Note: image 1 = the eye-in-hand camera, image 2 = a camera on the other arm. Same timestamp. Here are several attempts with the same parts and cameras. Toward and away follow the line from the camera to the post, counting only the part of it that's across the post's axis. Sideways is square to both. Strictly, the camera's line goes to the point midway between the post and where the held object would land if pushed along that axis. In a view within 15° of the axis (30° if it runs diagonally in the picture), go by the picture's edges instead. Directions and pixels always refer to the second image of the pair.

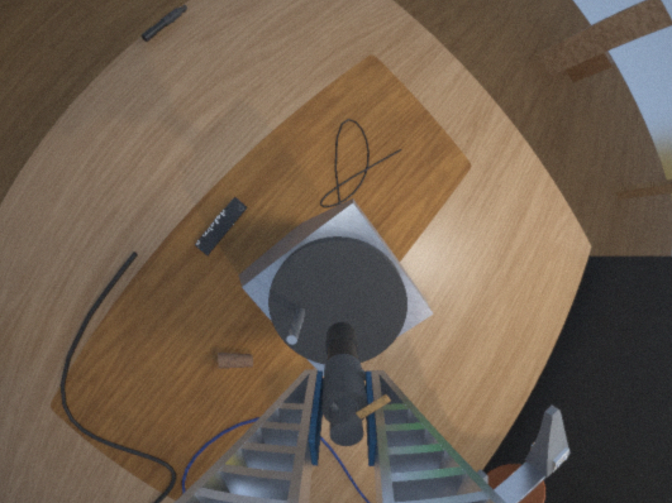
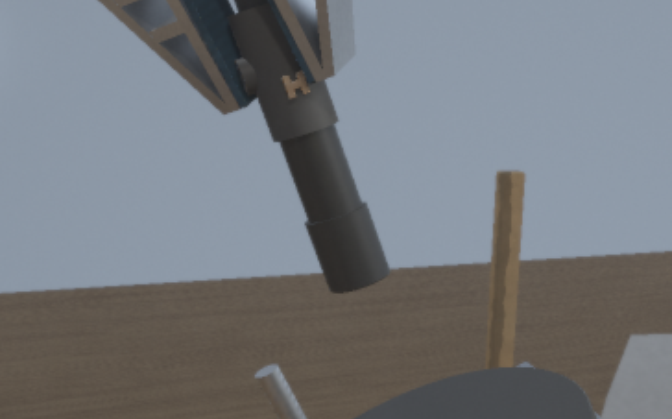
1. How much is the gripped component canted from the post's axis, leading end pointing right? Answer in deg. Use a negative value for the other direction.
-6
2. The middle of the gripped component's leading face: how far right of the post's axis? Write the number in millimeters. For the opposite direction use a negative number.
24.3
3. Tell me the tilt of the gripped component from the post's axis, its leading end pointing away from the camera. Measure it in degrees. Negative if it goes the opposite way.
-5
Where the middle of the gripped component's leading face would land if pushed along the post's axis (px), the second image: [381, 324]
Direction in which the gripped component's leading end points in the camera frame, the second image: [0.28, 0.89, 0.36]
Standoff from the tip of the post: 9.8 mm

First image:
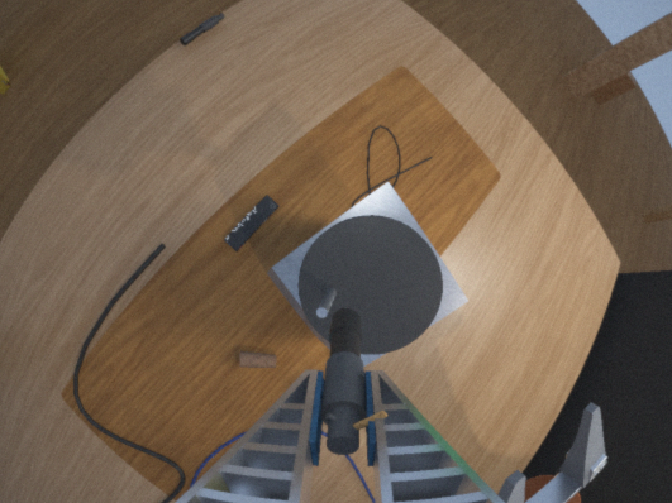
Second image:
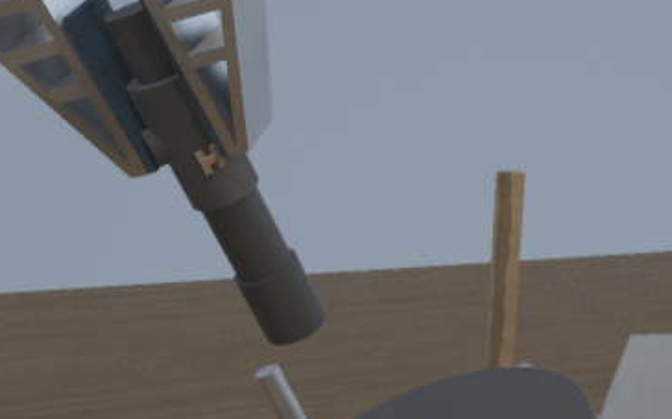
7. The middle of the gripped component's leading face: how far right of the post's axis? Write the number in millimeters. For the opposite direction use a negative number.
9.3
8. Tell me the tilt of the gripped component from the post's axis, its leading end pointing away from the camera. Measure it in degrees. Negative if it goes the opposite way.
10
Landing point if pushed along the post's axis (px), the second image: [314, 359]
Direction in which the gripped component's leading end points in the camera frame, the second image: [0.29, 0.75, 0.59]
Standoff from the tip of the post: 7.6 mm

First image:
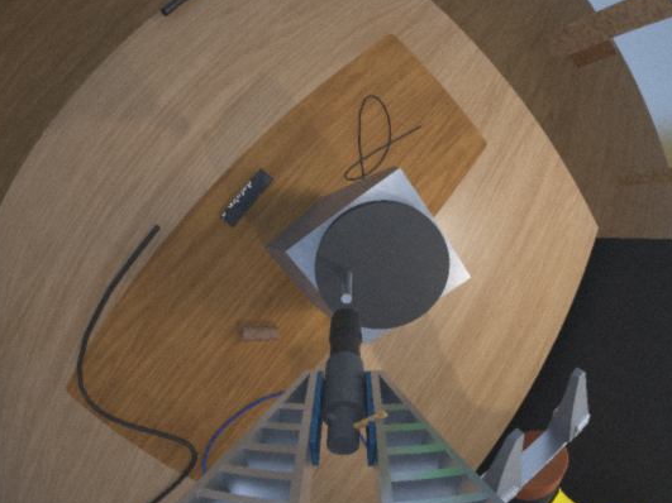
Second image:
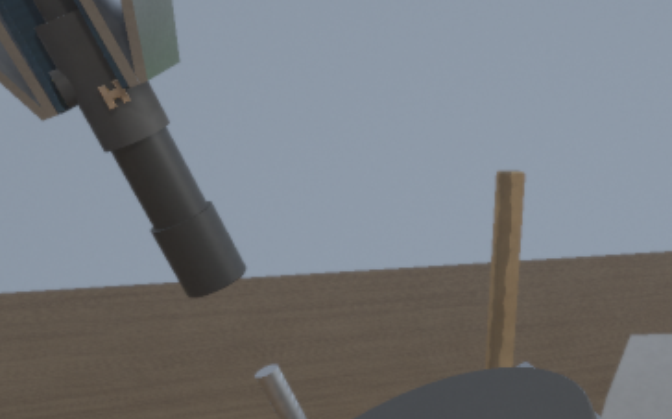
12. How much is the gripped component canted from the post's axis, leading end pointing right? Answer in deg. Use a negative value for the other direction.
0
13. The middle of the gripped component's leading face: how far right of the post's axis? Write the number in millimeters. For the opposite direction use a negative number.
0.0
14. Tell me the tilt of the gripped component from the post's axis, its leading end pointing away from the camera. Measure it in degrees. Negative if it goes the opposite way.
0
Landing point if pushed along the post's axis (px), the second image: [266, 370]
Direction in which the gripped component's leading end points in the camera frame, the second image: [0.35, 0.82, 0.45]
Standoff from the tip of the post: 20.3 mm

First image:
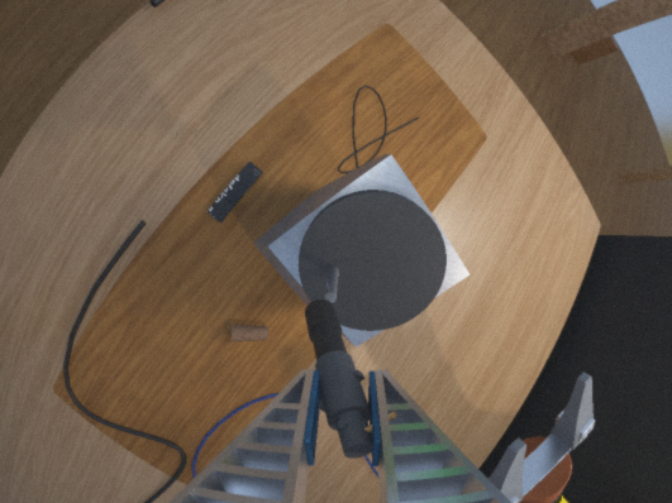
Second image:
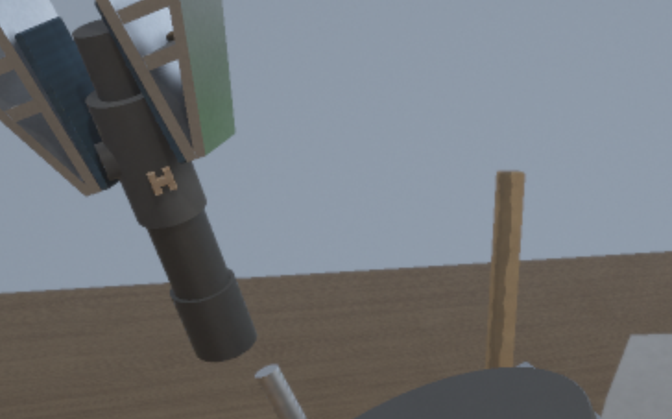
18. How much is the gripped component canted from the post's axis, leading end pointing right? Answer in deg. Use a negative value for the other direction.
-6
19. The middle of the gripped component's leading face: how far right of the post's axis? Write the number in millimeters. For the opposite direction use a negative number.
-4.2
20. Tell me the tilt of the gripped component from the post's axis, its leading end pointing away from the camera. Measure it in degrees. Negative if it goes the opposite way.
14
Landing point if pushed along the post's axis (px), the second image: [246, 379]
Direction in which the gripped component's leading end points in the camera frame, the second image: [0.15, 0.77, 0.63]
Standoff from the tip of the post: 8.4 mm
